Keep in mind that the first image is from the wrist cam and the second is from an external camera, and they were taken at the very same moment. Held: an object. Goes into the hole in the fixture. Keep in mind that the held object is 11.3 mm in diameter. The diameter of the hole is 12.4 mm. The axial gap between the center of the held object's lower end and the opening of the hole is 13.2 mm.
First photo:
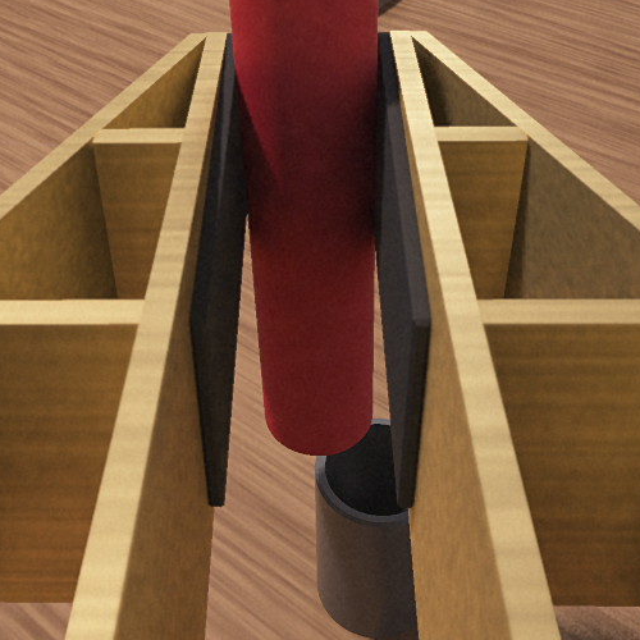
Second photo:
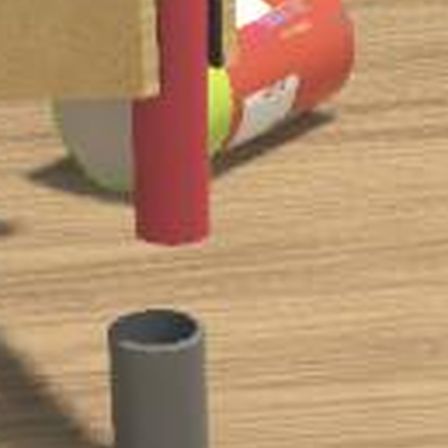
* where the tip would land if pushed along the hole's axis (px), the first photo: x=319, y=487
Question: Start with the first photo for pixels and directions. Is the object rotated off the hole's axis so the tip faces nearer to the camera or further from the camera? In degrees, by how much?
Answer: 0°
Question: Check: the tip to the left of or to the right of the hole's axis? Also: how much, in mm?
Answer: 6.7 mm left
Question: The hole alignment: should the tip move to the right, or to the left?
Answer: right
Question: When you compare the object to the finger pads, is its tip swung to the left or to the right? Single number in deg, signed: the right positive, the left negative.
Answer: 1
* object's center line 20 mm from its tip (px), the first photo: x=313, y=269
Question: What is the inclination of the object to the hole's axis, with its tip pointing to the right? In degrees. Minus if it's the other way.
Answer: 1
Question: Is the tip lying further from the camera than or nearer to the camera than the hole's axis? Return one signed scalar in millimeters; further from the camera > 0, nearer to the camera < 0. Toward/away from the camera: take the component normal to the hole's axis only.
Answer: -2.9
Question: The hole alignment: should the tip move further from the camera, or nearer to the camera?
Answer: further
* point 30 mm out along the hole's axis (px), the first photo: x=387, y=274
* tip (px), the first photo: x=318, y=410
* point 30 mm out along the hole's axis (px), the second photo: x=149, y=145
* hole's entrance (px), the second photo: x=156, y=328
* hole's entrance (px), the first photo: x=379, y=467
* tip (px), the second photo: x=172, y=231
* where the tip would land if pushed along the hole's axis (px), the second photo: x=175, y=309
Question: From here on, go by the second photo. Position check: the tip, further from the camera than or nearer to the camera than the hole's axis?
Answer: further
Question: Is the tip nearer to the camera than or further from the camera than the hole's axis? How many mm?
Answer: 6.7 mm further
